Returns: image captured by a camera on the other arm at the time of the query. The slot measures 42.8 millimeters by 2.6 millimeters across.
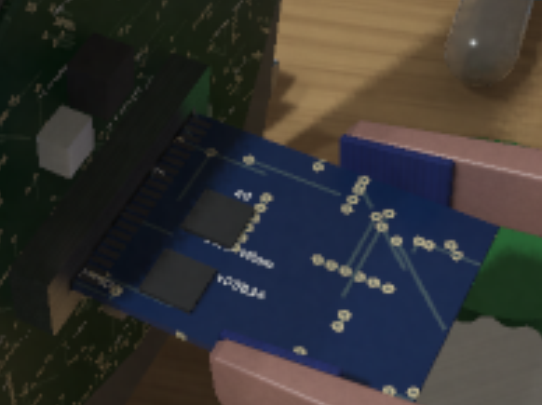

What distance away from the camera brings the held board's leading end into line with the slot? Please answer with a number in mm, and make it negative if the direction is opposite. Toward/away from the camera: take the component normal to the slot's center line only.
0
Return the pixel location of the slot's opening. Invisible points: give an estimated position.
(135, 195)
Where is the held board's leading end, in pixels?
(136, 196)
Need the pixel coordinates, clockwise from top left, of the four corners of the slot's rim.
(194, 107), (194, 118), (69, 292), (68, 283)
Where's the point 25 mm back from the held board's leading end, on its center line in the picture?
(274, 253)
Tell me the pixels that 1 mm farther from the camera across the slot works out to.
1.9
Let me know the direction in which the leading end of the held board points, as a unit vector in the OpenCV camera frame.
[-0.86, -0.40, 0.32]
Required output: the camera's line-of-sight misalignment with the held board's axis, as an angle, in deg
71
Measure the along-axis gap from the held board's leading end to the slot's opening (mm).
0
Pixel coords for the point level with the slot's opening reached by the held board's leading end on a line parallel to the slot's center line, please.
(135, 195)
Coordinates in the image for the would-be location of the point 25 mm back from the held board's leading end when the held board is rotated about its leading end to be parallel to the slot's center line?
(274, 253)
